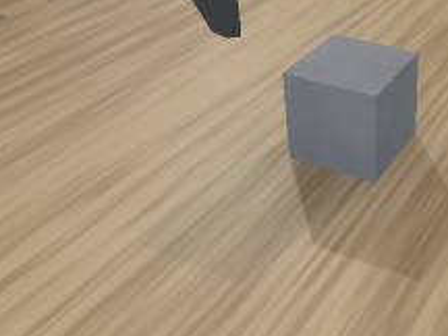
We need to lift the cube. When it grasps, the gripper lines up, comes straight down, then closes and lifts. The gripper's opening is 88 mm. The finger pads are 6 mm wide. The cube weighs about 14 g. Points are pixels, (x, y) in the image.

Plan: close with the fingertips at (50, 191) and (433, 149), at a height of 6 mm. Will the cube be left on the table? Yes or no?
Yes
